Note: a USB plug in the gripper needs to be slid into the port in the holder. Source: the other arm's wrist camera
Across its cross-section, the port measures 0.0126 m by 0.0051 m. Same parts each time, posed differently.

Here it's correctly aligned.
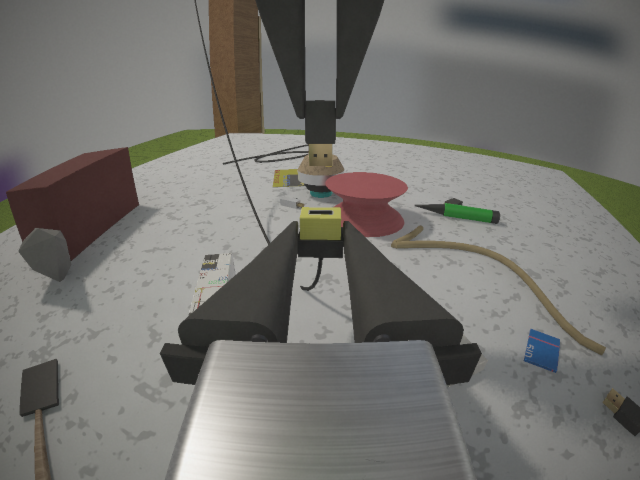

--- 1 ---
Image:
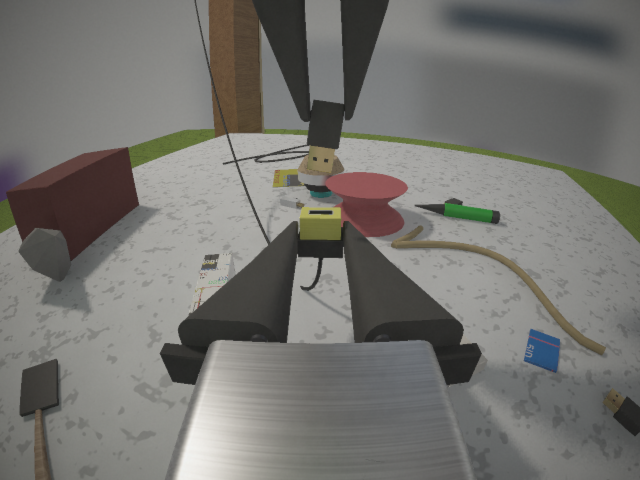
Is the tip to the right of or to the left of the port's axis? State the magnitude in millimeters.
0.8 mm left
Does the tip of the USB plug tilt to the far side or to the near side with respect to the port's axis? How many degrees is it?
3° to the near side
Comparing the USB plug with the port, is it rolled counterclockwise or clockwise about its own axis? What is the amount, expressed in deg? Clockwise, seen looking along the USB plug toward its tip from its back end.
1° clockwise
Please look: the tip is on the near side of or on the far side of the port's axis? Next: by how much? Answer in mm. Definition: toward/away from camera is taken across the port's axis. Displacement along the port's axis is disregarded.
11.2 mm to the near side
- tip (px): (319, 170)
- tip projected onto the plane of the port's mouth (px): (319, 221)

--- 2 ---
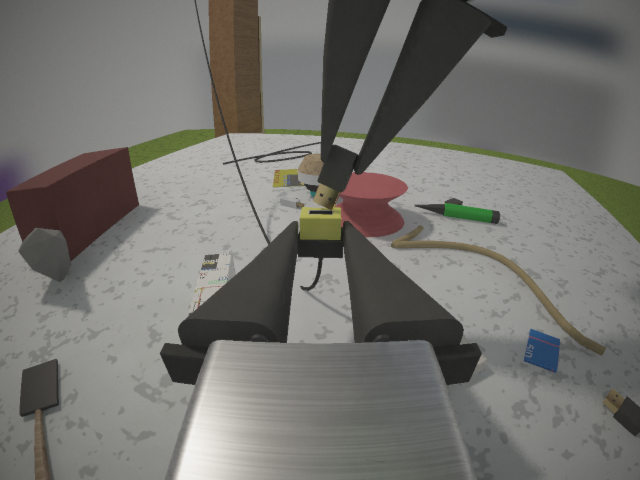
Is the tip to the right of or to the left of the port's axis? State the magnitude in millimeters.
1.5 mm right
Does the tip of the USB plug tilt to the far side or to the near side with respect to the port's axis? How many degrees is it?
0°
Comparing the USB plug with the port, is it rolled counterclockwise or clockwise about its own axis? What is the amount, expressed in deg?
17° clockwise
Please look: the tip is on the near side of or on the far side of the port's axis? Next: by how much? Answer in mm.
3.7 mm to the far side
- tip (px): (323, 205)
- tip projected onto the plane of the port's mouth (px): (323, 209)

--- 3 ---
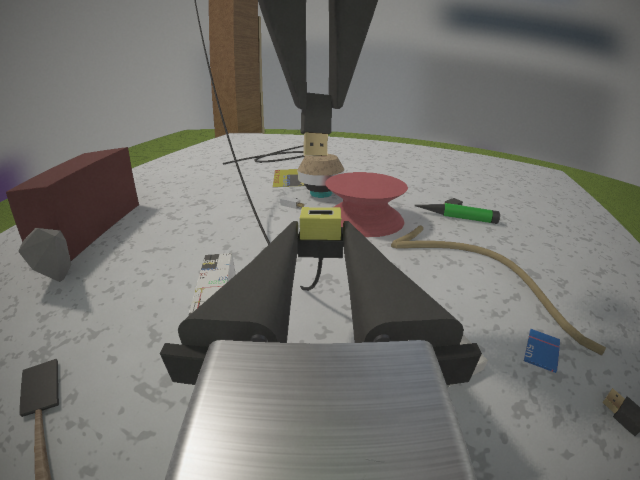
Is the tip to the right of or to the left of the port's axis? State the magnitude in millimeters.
2.8 mm left
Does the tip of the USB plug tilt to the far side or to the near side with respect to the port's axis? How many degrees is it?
21° to the near side
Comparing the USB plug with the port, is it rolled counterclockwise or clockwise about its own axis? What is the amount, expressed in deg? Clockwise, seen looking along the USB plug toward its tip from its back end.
19° counterclockwise
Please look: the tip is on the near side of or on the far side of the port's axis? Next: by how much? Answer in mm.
4.2 mm to the far side
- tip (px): (315, 155)
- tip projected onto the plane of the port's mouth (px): (315, 209)

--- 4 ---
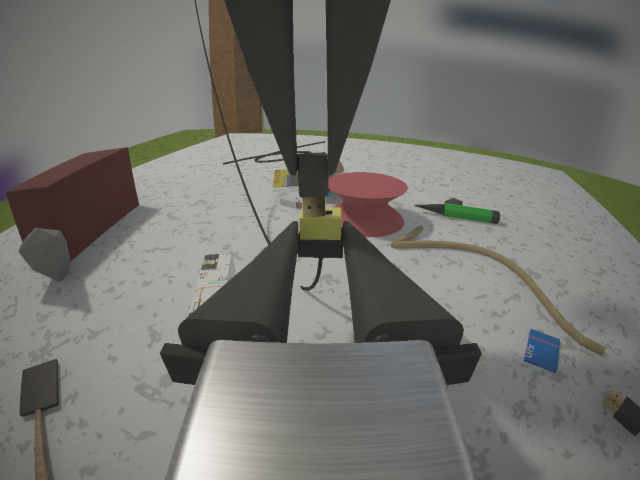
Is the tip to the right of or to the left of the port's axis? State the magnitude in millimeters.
3.7 mm left
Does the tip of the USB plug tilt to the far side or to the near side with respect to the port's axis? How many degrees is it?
0°
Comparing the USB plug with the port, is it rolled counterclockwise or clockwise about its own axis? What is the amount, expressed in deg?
10° counterclockwise
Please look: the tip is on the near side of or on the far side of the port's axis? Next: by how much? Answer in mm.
4.3 mm to the near side
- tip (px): (313, 215)
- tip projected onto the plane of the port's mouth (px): (313, 215)

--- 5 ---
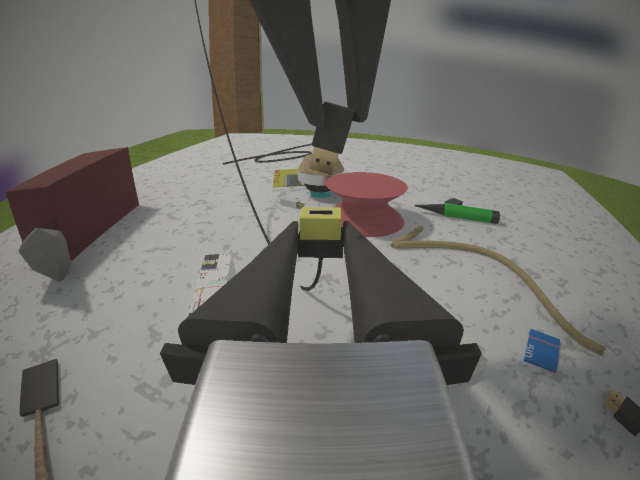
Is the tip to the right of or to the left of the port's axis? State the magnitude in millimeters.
0.1 mm left
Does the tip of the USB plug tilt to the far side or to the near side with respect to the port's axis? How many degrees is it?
2° to the far side
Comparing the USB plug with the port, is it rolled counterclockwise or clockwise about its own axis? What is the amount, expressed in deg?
4° clockwise
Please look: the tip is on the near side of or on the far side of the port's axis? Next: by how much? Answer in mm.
9.4 mm to the near side
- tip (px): (320, 171)
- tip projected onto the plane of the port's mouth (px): (320, 219)

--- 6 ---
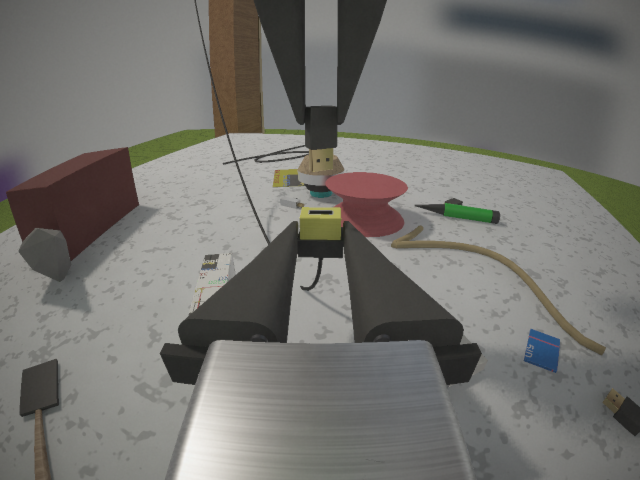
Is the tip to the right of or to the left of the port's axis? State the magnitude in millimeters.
0.2 mm right
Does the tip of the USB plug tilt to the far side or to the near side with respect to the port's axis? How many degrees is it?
0°
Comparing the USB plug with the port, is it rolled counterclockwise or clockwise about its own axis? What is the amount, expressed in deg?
28° counterclockwise
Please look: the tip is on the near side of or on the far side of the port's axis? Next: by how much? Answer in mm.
2.0 mm to the far side
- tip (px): (321, 169)
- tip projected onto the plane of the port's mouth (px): (321, 210)

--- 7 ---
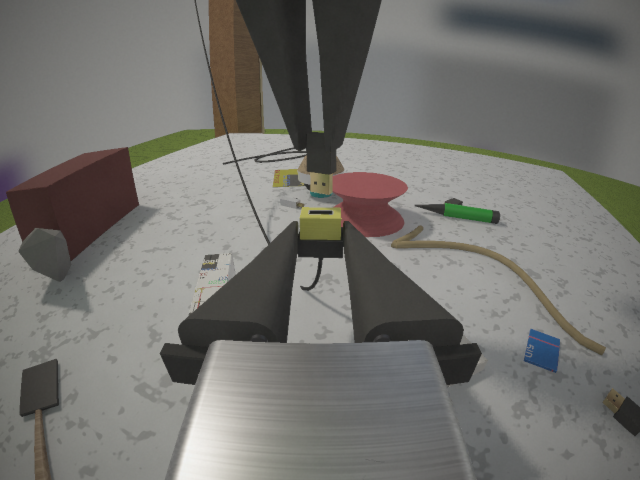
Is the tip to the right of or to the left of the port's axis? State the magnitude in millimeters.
0.3 mm right
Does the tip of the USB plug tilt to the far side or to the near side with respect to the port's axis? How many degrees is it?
2° to the near side
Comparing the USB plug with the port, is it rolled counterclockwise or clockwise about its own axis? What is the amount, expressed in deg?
26° clockwise
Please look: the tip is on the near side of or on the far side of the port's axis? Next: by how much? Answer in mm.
9.2 mm to the far side
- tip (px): (321, 192)
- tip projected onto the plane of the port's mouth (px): (321, 205)
